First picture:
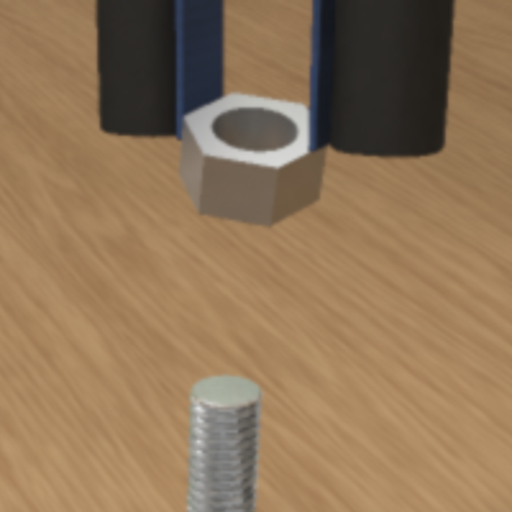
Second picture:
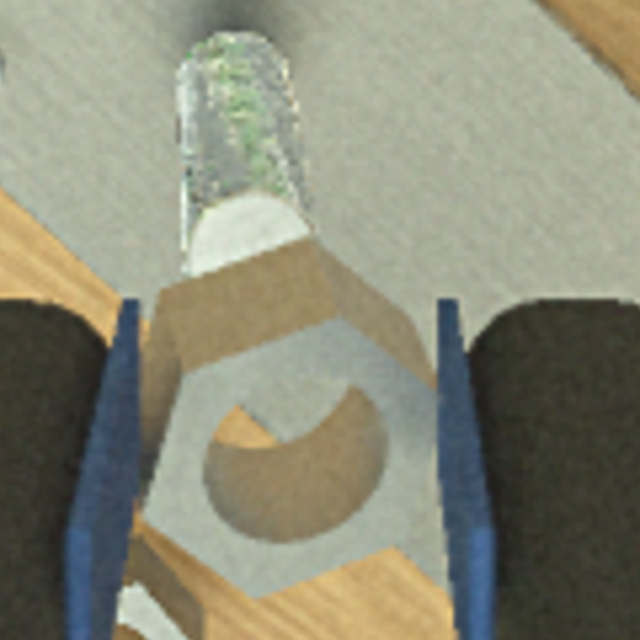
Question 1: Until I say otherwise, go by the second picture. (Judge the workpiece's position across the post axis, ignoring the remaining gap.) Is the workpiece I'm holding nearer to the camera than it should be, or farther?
It's nearer than it should be.
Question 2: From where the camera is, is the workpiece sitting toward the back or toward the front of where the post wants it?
front
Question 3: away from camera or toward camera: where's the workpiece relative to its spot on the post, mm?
toward camera, 4 mm
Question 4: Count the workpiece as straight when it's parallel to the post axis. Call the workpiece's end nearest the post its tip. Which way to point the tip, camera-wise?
Away from the camera.
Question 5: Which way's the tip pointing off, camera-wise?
Toward the camera.
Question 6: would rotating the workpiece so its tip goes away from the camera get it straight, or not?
yes
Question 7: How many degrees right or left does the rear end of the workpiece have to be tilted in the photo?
8° left.
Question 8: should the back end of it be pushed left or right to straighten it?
left
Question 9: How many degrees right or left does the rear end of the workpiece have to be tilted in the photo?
8° left.
